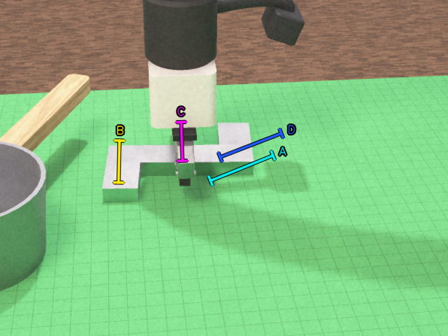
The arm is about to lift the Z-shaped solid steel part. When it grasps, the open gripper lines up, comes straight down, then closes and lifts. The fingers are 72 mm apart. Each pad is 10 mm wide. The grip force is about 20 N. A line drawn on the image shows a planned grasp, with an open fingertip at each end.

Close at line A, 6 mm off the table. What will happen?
It slips out as the fingers close.
